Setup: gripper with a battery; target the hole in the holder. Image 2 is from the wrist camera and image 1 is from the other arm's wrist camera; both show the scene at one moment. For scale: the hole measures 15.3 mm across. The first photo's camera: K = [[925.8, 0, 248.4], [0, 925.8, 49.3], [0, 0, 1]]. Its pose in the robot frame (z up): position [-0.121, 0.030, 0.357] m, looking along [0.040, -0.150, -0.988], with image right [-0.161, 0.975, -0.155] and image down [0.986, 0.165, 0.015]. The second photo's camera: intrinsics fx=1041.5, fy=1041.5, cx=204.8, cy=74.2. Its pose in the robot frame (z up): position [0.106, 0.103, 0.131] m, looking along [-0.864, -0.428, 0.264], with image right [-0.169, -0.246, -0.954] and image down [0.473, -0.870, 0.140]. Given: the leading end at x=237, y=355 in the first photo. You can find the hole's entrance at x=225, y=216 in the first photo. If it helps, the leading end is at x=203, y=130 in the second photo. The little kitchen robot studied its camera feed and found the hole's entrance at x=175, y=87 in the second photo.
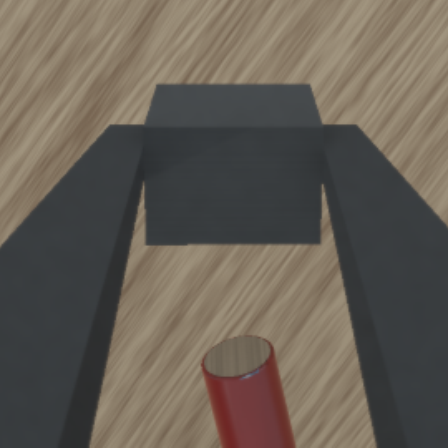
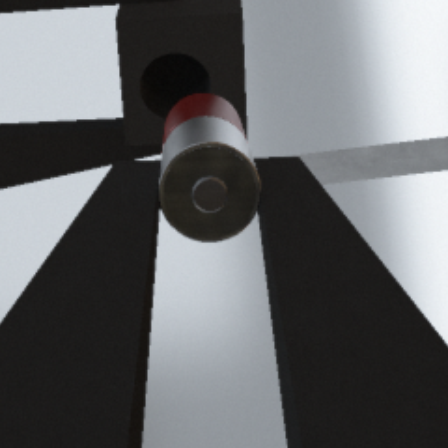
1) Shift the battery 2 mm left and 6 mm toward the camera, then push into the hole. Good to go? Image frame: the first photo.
Not yet. Swing the battery's rear end 12.1 degrees left, pivoting on its leading end. Then make that move, and slide it straight in.

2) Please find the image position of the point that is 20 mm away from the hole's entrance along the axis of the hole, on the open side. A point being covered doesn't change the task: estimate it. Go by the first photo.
x=225, y=319

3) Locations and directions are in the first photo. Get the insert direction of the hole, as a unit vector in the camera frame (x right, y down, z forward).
[0.00, -0.98, -0.22]

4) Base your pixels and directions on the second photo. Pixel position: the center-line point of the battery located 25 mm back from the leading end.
x=205, y=157

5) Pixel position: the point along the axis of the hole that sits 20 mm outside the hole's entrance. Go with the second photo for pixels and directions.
x=172, y=121

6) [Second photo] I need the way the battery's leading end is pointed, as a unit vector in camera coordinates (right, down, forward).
[-0.02, -0.12, 0.99]

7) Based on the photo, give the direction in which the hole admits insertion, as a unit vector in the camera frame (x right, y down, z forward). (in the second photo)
[0.00, -0.32, 0.95]

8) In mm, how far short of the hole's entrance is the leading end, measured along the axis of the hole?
31 mm

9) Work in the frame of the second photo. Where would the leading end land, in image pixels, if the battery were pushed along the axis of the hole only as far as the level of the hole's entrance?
x=203, y=76

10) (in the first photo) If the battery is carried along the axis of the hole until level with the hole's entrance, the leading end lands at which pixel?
x=237, y=203
